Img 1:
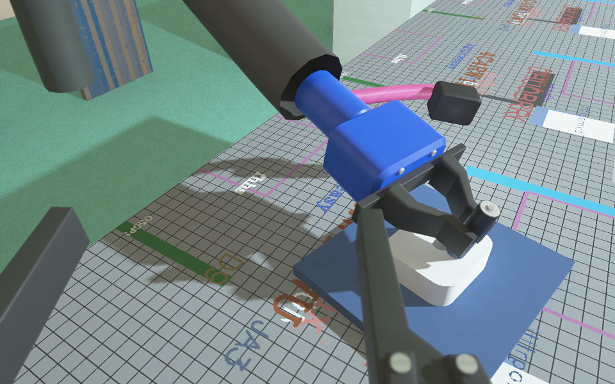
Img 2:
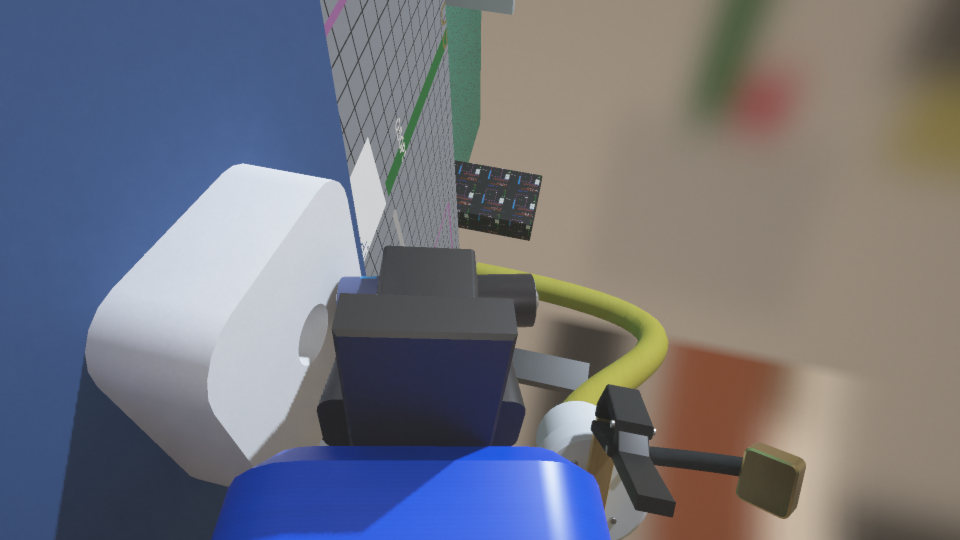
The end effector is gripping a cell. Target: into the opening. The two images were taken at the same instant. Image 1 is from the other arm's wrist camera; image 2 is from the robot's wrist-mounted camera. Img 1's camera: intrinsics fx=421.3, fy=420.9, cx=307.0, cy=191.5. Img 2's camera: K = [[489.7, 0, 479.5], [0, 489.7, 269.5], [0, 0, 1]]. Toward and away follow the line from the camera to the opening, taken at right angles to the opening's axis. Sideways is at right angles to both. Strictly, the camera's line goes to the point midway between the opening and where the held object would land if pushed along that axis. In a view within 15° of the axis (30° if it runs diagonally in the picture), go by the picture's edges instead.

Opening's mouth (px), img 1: (442, 243)
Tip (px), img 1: (455, 250)
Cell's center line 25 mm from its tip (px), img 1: (471, 231)
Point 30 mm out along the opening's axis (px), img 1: (450, 212)
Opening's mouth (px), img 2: (314, 334)
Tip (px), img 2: (341, 304)
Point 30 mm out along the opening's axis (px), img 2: (434, 360)
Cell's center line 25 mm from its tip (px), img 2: (438, 302)
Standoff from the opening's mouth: 2 mm
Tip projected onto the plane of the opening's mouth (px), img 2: (334, 302)
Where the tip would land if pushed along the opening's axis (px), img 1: (454, 252)
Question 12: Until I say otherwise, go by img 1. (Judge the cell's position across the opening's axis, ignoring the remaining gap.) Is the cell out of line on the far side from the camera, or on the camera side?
On the camera side, 6 mm.
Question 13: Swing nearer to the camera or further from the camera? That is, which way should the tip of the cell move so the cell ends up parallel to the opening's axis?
Nearer
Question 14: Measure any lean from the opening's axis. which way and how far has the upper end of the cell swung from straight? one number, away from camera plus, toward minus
-5°
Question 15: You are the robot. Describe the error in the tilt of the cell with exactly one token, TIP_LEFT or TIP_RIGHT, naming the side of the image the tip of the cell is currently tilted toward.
TIP_LEFT
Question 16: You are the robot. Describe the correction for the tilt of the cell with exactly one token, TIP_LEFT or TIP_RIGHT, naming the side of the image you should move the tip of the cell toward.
TIP_RIGHT
